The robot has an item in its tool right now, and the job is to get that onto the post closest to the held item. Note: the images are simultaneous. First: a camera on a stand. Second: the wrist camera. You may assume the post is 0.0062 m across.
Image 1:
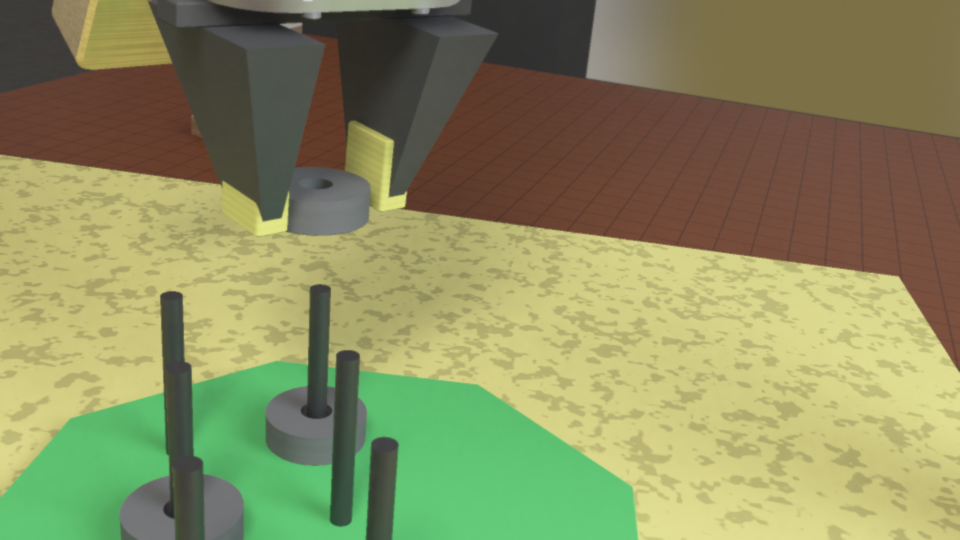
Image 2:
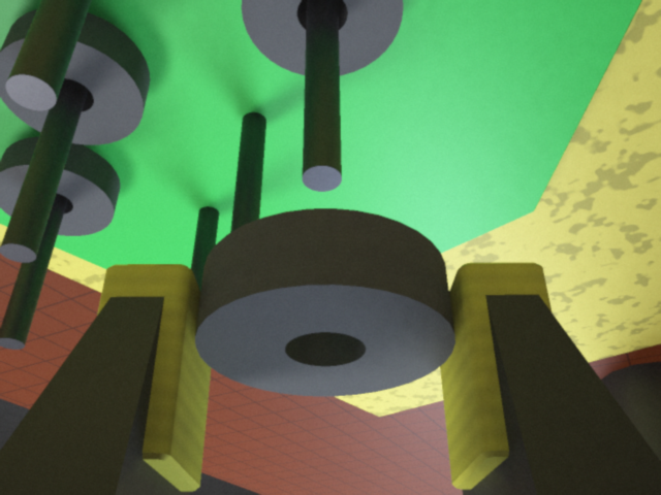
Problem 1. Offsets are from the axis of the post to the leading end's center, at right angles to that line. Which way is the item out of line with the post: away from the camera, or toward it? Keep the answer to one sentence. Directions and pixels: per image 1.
It is out of line away from the camera.

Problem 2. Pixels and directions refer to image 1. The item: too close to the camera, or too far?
Too far

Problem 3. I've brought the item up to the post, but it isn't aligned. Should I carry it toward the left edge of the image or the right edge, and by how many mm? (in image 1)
The right edge, 2.2 mm
